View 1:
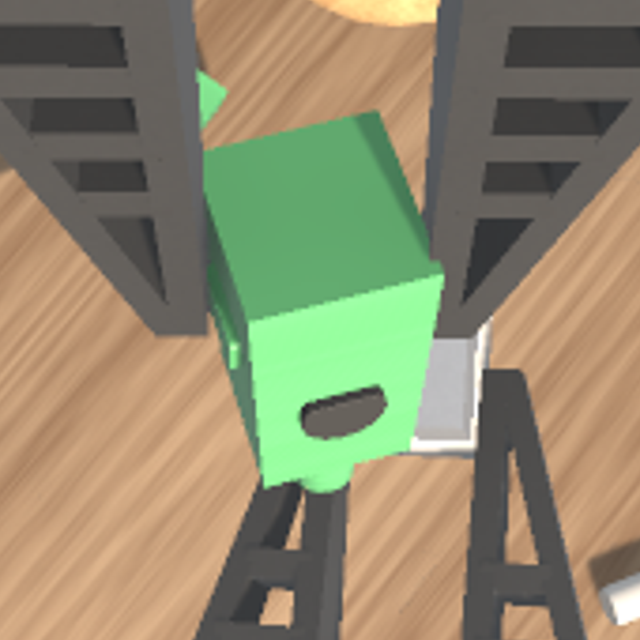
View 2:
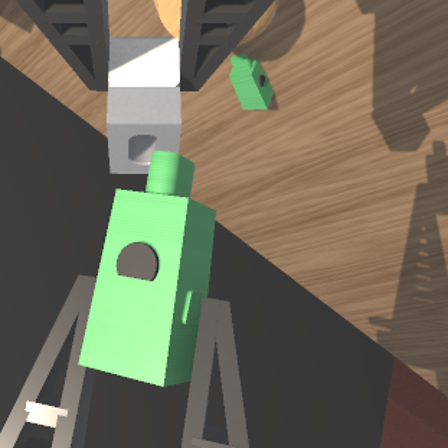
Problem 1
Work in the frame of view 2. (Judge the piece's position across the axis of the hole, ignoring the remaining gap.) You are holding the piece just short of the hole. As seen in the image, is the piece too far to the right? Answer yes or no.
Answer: Yes

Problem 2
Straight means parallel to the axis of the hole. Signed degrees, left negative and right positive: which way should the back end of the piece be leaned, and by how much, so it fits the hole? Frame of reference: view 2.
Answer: +10°

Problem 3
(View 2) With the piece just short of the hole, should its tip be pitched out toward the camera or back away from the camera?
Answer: Back away from the camera

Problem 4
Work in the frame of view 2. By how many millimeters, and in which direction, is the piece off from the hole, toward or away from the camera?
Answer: 14.1 mm toward the camera
